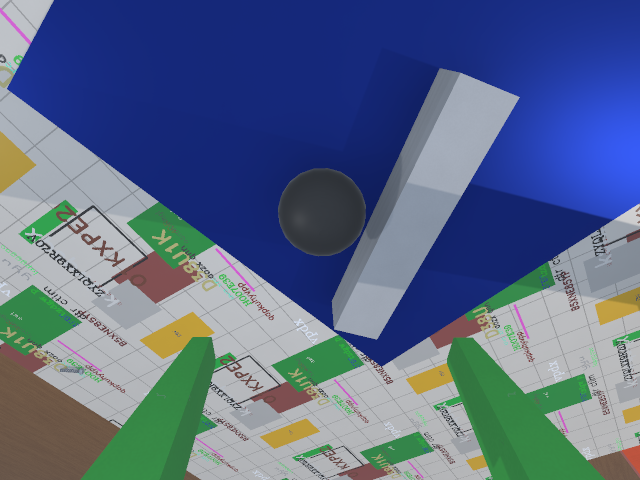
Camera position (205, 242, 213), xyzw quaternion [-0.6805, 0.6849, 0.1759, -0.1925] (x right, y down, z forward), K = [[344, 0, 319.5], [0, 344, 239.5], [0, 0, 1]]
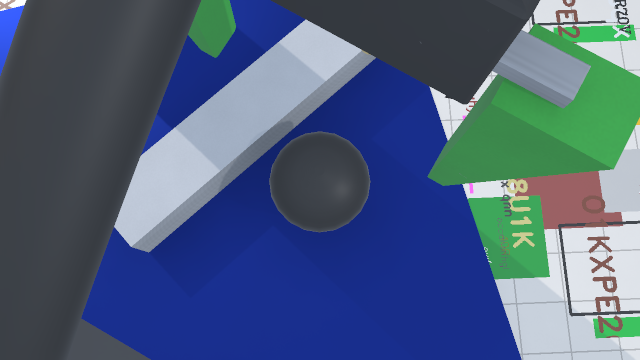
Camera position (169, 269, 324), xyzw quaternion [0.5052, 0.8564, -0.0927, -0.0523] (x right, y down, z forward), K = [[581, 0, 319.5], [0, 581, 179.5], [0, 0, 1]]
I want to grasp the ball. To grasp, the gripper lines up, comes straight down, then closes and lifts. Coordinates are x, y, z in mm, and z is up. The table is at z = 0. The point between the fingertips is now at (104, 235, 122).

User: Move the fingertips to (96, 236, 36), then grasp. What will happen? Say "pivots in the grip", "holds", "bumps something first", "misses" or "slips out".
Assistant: slips out
